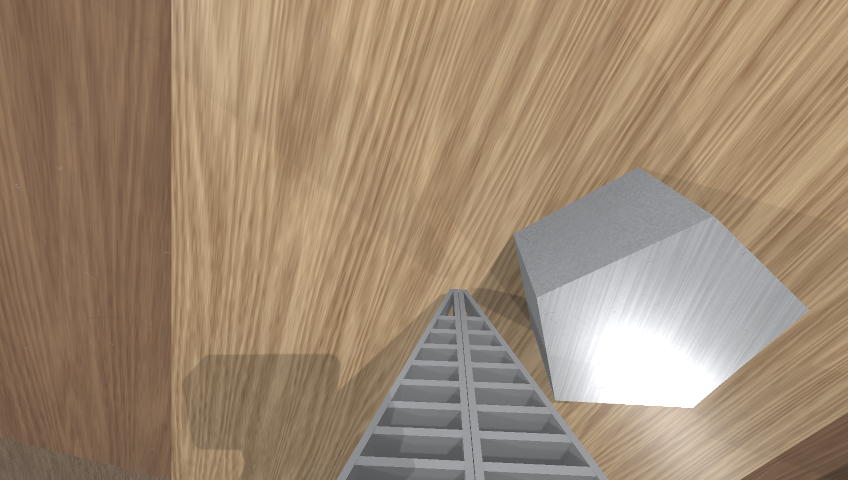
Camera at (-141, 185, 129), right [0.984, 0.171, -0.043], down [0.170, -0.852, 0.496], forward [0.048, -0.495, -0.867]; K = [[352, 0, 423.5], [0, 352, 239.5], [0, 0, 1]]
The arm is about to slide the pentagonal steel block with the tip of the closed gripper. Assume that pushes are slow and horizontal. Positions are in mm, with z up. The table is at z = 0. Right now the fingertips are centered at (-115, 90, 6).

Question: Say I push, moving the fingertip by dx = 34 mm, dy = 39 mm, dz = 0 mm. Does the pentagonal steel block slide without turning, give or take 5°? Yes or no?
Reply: No

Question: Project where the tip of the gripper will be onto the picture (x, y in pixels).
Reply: (563, 232)

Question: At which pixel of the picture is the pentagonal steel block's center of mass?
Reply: (627, 295)

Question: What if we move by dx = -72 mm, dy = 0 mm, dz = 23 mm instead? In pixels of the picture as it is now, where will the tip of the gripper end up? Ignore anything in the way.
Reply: (272, 302)
